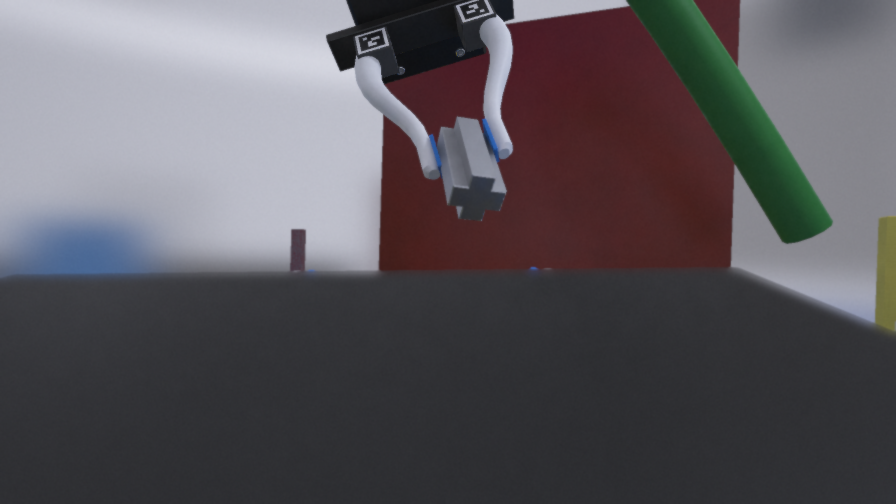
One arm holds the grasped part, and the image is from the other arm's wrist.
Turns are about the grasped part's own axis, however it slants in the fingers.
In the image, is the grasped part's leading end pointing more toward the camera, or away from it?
toward

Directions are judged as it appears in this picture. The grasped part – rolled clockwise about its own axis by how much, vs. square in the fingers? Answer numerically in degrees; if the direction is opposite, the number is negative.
+26

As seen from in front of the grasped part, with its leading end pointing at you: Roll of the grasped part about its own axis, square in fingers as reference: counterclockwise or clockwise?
clockwise

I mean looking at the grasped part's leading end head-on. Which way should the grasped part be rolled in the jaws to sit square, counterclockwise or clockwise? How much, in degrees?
counterclockwise, 26°

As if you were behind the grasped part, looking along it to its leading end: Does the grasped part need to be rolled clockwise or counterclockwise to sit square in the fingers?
clockwise
